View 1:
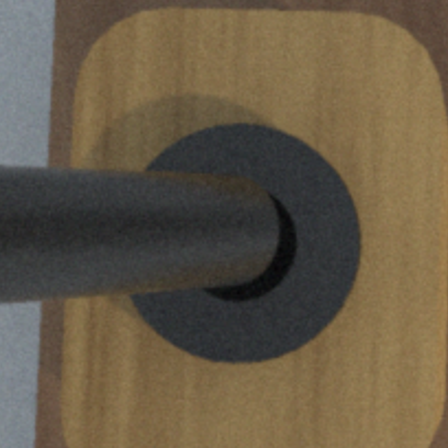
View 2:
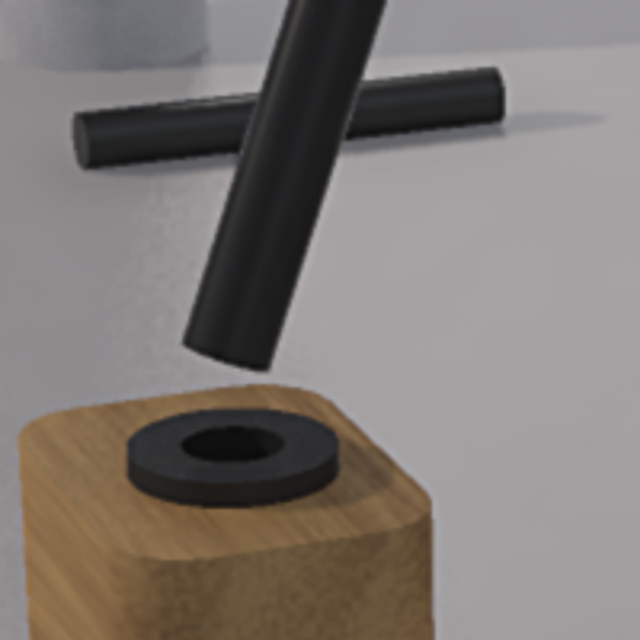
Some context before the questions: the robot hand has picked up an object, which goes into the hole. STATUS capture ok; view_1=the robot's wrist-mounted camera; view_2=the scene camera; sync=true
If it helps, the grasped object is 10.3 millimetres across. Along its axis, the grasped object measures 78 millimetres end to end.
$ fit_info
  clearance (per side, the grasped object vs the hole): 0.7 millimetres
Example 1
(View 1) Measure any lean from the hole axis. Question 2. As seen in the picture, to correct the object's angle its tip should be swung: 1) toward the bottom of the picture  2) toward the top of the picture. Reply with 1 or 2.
1

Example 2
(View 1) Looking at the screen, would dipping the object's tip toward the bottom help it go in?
Yes

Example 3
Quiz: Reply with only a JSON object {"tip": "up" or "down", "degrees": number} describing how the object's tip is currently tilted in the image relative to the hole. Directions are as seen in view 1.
{"tip": "up", "degrees": 4}

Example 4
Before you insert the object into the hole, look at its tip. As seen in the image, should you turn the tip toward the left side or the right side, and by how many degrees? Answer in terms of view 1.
The left side, 22 degrees

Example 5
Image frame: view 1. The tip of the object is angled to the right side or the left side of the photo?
It is angled to the right side.

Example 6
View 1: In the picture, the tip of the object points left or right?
right

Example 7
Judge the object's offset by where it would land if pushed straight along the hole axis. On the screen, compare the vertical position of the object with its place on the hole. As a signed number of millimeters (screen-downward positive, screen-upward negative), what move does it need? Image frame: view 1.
+0.7 mm

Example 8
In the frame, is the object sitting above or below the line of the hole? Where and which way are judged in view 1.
Above

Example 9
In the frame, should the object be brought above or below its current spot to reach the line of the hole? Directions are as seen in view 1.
Below

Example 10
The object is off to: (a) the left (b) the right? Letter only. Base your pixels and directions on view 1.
b
